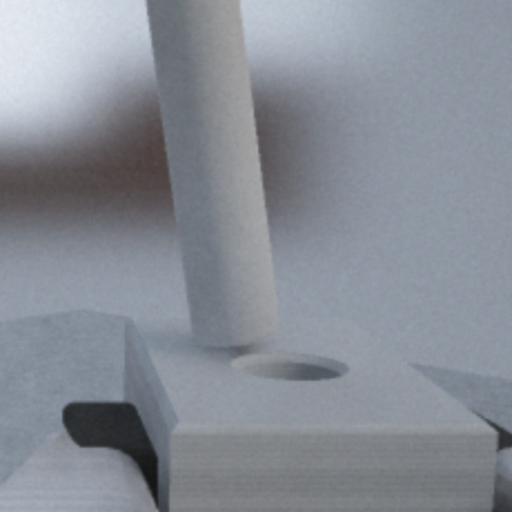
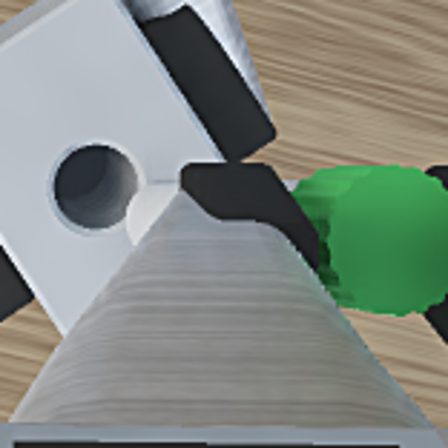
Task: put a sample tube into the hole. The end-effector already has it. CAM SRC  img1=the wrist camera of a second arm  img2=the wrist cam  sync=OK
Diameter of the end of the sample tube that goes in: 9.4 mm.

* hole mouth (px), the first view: (289, 366)
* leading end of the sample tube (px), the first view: (236, 334)
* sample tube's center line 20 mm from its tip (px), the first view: (212, 151)
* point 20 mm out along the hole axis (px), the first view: (297, 169)
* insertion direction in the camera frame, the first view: [0.00, 0.98, 0.18]
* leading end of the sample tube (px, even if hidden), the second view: (161, 220)
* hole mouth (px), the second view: (97, 187)
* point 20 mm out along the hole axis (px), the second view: (121, 212)
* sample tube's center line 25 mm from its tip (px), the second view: (231, 226)
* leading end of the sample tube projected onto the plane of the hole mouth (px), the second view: (159, 218)
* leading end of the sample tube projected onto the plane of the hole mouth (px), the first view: (235, 349)

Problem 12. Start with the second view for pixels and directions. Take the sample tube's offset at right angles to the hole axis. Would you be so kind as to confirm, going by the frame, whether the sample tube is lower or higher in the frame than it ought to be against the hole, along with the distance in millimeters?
Lower, 3.7 mm

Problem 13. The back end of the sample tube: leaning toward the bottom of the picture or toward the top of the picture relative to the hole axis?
up

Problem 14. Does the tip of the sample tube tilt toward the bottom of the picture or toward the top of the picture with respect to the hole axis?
down

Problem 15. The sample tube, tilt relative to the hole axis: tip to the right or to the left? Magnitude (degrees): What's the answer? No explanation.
7 degrees left

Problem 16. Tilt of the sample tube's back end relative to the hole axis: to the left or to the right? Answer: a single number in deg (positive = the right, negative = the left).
+7
